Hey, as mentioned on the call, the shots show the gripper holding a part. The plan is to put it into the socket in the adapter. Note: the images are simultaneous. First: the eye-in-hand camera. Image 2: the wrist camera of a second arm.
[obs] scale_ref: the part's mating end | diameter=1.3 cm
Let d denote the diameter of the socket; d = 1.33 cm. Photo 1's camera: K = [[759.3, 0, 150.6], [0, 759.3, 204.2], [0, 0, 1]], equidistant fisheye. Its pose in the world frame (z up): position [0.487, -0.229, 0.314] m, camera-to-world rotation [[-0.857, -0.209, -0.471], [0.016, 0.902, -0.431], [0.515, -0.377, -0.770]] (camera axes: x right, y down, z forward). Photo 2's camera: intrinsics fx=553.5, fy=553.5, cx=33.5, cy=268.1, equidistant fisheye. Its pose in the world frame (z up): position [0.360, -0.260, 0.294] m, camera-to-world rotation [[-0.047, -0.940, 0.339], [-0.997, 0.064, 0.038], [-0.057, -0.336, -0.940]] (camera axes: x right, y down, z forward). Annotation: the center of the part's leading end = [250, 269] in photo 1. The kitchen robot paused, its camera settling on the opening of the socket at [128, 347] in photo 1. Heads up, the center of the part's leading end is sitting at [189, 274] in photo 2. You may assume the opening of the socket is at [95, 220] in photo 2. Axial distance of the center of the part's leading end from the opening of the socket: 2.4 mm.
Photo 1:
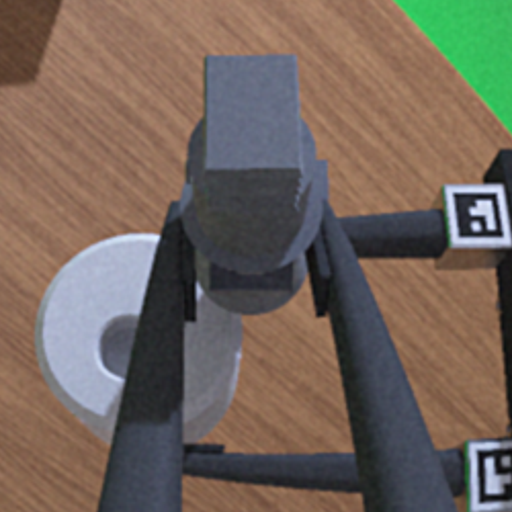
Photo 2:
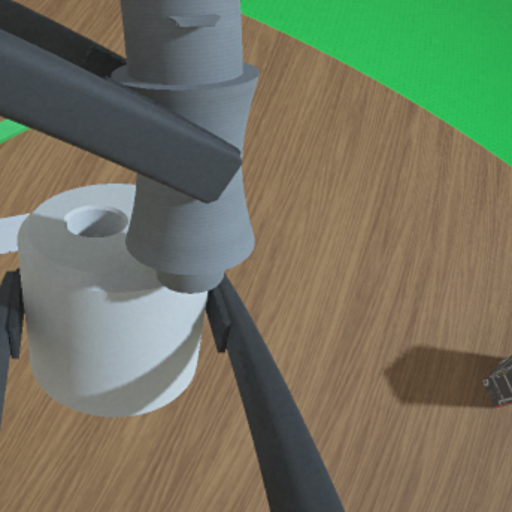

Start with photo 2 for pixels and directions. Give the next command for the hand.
Swing the part's tail end 4 deg to the right, pivoting on its tip. Move the part 1.98 cm to the left and 2.31 cm away from the viewer. Then guide it straight in.
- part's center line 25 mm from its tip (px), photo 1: [251, 230]
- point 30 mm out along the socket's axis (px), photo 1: [109, 303]
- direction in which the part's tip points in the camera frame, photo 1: [0.12, 0.36, 0.93]
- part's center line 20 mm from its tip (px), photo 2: [189, 176]
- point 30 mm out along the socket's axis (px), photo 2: [92, 92]
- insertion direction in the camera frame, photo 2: [0.07, 0.82, 0.57]
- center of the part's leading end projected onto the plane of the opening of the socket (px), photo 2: [188, 284]
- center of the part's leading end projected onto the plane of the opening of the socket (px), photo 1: [250, 273]
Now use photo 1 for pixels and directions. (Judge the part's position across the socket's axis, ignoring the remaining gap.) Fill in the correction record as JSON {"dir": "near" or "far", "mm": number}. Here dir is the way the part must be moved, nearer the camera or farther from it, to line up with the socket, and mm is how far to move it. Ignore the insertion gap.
{"dir": "near", "mm": 13.6}
